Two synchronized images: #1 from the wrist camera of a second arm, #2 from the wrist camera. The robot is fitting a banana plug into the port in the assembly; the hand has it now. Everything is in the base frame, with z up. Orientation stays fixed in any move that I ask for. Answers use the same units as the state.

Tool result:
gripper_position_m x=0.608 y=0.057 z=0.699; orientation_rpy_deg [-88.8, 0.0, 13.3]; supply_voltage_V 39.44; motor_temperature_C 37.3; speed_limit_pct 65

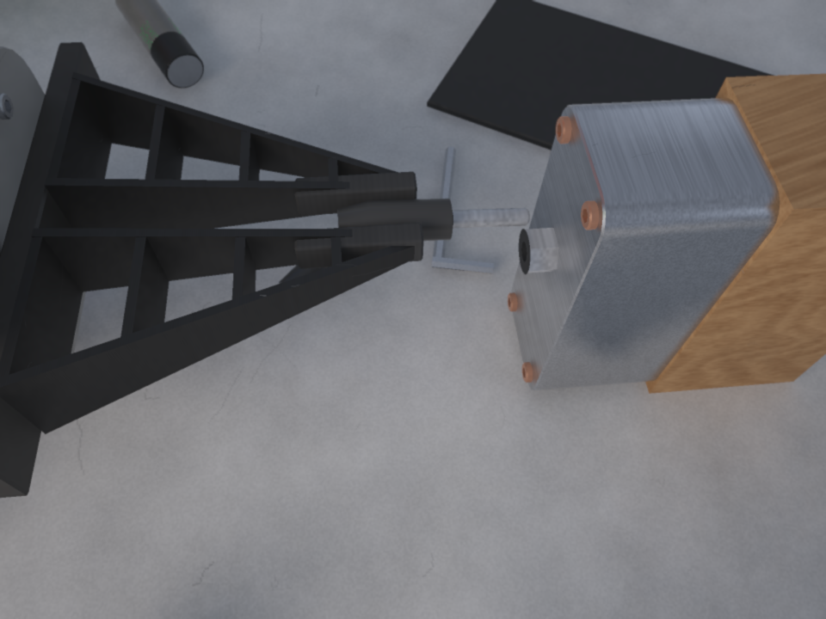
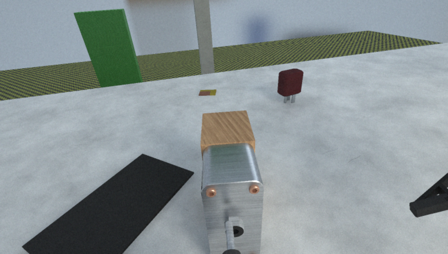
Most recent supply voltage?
39.44 V

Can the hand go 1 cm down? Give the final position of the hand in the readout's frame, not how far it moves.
x=0.608 y=0.057 z=0.689
